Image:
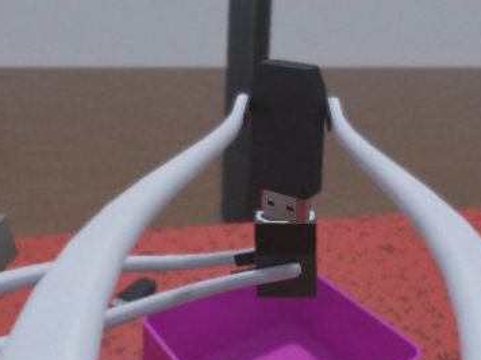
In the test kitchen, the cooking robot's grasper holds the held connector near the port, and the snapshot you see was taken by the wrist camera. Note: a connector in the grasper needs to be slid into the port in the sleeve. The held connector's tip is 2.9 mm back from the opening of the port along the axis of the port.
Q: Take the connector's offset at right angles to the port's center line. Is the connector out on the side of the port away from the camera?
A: No
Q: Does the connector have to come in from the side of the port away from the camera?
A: No
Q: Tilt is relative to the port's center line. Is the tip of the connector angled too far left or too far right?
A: Too far left
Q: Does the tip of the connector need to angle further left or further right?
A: Further right
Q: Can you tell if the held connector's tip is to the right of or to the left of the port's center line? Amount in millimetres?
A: 0.4 mm left
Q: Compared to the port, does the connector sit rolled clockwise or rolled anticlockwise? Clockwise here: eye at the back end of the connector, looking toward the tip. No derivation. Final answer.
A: Clockwise
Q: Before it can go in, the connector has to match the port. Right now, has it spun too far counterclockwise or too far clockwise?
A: clockwise
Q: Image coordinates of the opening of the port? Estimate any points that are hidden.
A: (285, 216)
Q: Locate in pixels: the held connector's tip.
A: (284, 217)
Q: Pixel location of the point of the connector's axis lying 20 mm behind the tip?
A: (286, 150)
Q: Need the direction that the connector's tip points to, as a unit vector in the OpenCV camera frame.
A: [-0.03, 0.98, 0.21]
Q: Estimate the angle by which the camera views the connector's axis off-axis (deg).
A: 64
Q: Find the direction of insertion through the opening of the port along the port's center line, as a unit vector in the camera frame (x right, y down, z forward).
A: [0.02, 0.98, 0.21]
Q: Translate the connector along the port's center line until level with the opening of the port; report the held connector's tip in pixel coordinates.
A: (284, 226)
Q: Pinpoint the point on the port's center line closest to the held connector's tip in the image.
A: (285, 207)
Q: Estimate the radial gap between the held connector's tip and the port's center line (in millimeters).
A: 6.1
